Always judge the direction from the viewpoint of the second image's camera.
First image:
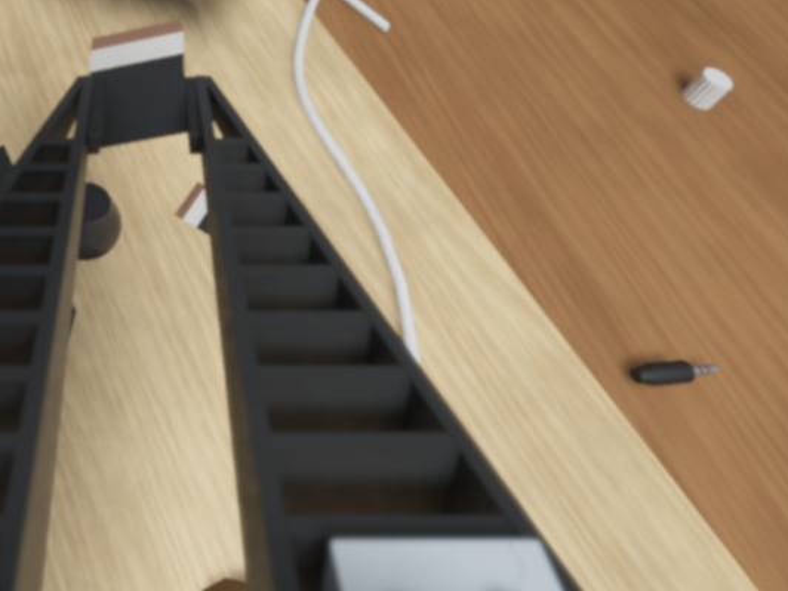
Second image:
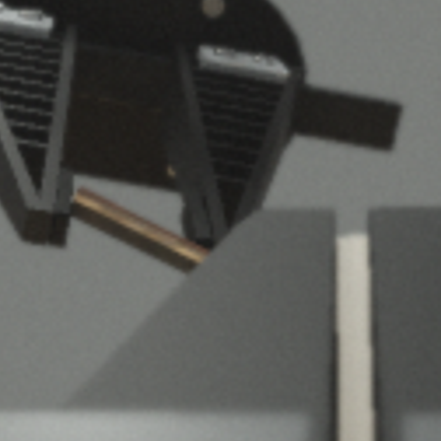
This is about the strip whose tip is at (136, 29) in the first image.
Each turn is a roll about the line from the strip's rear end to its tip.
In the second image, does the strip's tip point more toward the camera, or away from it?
Toward

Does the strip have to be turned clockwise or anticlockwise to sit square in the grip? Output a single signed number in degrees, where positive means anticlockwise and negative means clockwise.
17

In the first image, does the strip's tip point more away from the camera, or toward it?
Away
